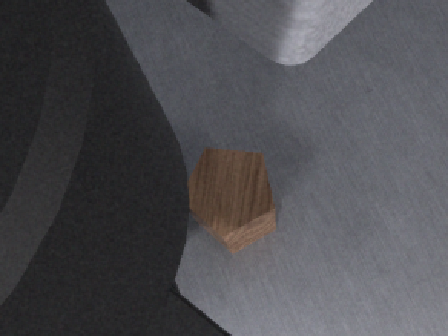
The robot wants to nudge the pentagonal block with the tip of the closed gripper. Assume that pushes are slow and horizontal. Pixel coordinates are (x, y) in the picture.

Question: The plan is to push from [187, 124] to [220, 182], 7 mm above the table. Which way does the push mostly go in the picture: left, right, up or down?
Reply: down

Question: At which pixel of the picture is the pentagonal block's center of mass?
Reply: [233, 201]

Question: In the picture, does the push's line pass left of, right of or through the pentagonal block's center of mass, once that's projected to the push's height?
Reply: Through it

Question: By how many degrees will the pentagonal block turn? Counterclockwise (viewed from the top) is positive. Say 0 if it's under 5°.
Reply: 0
